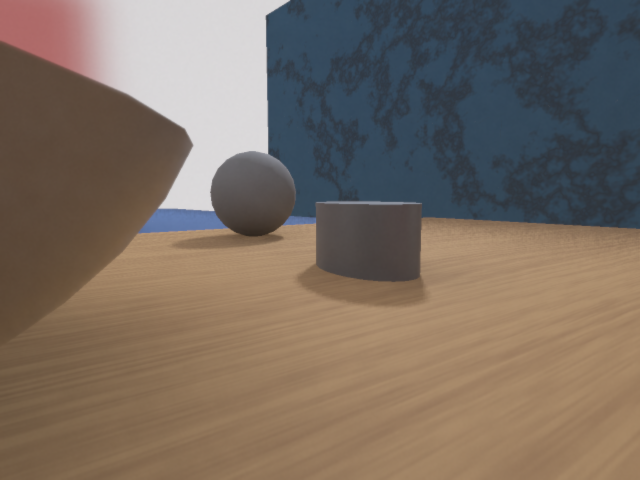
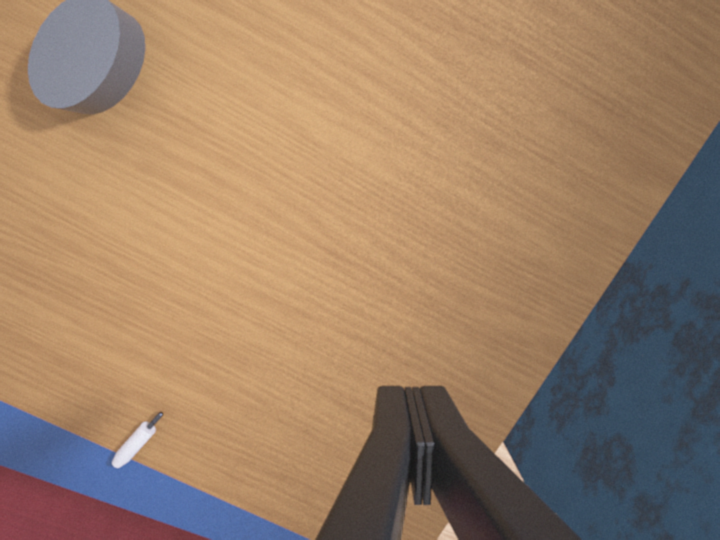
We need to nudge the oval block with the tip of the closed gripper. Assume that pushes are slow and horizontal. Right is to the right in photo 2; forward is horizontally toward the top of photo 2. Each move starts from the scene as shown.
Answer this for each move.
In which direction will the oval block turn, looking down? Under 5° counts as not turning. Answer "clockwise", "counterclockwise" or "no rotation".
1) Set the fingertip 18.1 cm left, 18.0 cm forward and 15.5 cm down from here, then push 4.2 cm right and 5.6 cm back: clockwise
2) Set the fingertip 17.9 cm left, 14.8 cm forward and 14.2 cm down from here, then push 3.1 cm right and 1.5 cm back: clockwise
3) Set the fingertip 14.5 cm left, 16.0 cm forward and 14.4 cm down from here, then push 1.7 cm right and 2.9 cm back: clockwise
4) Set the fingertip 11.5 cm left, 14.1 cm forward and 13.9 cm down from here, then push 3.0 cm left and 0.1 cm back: counterclockwise
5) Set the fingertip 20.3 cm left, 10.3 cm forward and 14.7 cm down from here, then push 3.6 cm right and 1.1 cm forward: no rotation
